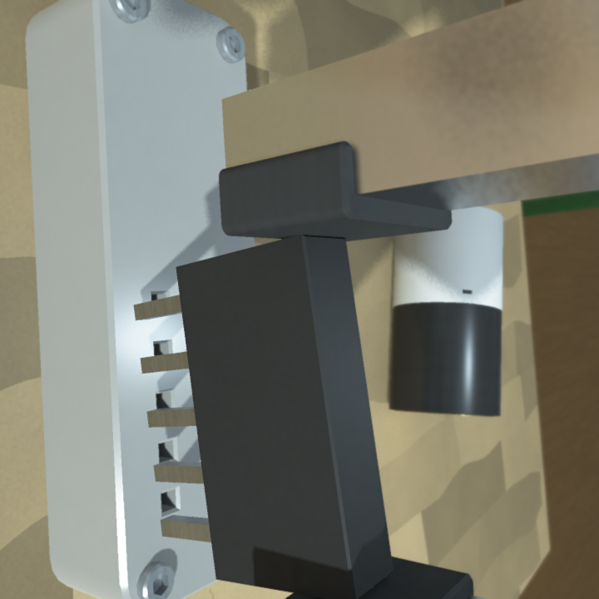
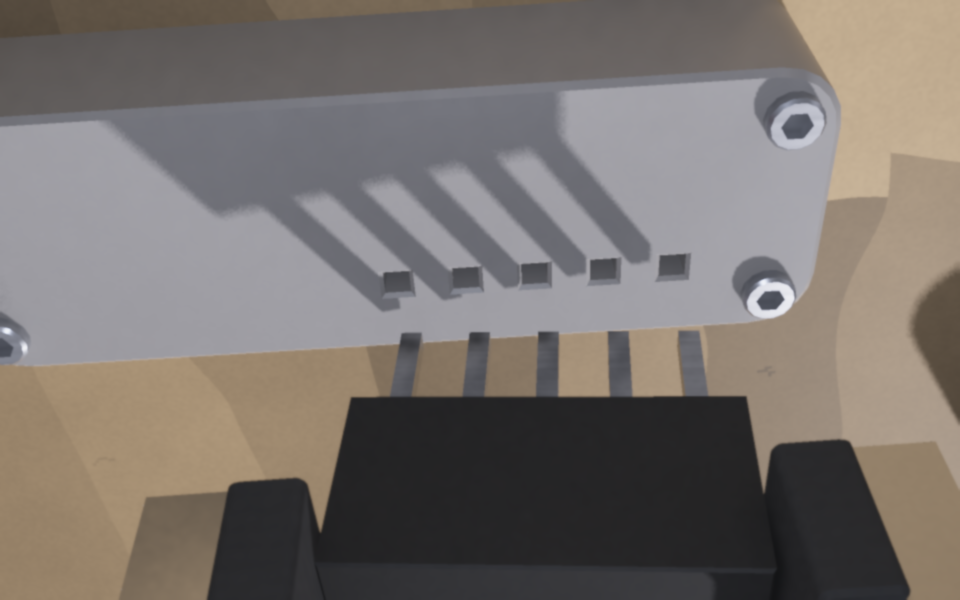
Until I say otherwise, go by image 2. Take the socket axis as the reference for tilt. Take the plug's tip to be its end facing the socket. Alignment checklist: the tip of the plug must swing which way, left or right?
left
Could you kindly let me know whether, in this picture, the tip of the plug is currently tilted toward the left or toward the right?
The tip is tilted toward the right.
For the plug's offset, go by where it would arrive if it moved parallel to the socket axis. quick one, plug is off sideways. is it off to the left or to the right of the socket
to the right
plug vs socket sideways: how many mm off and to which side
0.7 mm, right
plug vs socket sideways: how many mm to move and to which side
0.7 mm, left
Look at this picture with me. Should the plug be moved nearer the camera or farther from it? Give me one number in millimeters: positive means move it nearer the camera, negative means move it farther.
+6.2 mm
